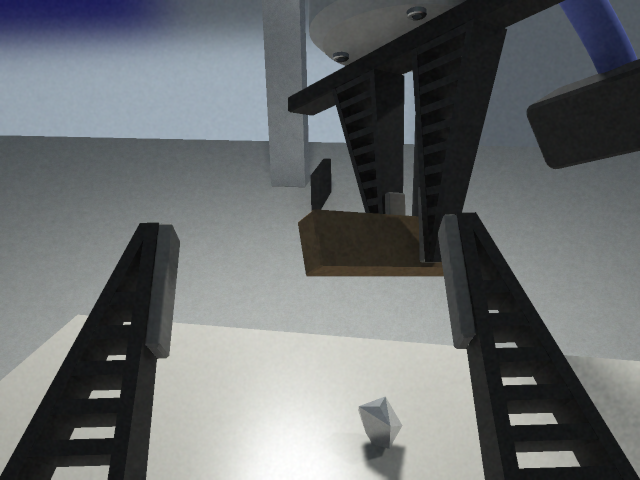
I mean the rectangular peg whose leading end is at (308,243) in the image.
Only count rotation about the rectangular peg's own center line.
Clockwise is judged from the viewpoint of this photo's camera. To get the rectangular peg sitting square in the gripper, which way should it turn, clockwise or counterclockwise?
Clockwise
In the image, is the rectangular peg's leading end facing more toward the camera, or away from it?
Toward
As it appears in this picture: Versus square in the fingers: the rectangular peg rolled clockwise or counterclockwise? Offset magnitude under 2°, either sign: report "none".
Counterclockwise
